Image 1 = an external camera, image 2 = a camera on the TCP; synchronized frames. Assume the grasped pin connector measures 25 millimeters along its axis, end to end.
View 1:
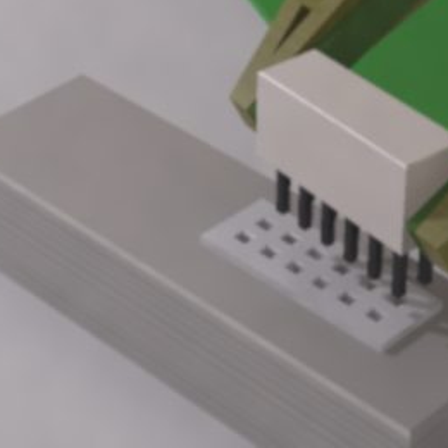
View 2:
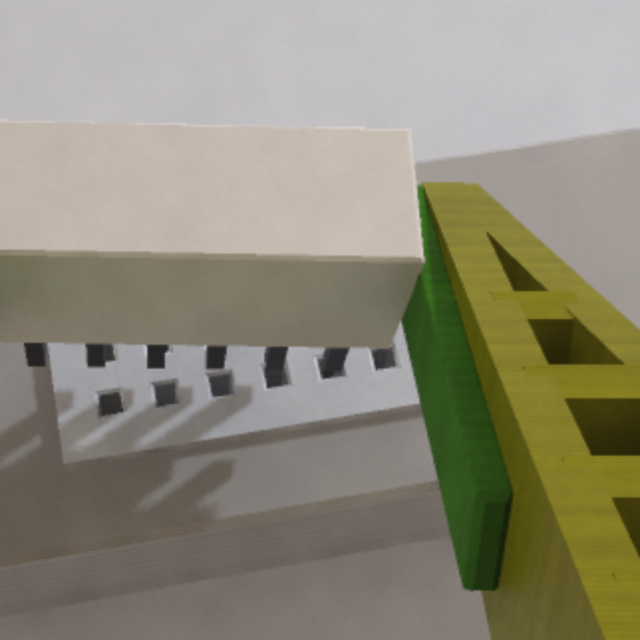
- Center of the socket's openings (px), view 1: (318, 267)
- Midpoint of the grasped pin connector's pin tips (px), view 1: (351, 245)
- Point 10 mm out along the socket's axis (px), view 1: (324, 214)
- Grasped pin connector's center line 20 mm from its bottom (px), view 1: (356, 133)
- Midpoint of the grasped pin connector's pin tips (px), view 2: (185, 334)
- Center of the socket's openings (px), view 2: (243, 354)
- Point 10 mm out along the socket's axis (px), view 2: (246, 310)
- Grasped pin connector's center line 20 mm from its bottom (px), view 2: (195, 221)
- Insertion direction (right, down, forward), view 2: [0.00, 0.49, 0.87]
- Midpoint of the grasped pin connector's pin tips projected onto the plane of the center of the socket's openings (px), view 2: (185, 364)
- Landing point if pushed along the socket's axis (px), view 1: (347, 283)

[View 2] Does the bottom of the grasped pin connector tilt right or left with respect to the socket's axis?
Left

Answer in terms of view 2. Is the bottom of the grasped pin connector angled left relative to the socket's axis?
Yes

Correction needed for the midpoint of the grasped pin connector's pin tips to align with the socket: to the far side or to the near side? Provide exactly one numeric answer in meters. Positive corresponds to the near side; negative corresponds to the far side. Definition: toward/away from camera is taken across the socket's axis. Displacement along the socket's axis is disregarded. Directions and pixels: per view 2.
-0.001

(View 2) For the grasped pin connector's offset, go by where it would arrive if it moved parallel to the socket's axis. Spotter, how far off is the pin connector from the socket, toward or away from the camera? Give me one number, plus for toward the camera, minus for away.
+1 mm

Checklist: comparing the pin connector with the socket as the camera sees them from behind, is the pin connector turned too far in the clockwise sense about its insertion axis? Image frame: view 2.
Yes

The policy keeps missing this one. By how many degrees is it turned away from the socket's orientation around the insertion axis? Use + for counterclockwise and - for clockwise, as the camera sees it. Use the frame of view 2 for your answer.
-10°

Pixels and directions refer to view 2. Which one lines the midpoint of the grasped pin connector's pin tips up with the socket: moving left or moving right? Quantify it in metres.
Right, 0.005 m

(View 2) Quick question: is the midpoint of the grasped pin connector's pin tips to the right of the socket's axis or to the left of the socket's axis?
Left

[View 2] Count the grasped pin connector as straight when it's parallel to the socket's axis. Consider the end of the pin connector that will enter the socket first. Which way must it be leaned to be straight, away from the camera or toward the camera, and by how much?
Away from the camera, 2°

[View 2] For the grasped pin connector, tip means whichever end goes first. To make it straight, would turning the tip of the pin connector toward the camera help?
No
